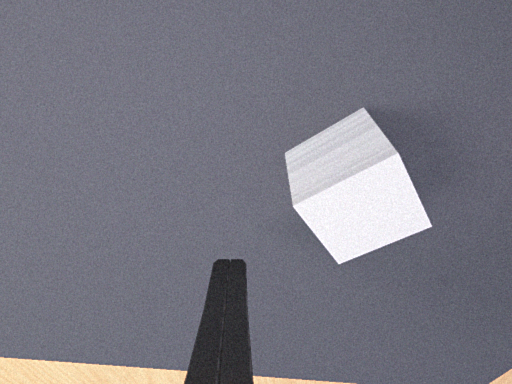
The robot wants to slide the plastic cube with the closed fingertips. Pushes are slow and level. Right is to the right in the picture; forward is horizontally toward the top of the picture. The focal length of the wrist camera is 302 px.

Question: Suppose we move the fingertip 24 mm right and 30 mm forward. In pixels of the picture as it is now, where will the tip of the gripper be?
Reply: (310, 194)

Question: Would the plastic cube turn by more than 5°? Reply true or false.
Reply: true

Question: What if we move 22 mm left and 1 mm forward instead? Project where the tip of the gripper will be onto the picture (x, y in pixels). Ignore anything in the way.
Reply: (166, 261)

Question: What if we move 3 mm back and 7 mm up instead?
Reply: (229, 286)

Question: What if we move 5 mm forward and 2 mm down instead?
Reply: (229, 247)

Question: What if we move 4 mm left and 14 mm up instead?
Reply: (215, 297)

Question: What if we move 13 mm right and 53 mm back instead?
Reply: (265, 340)
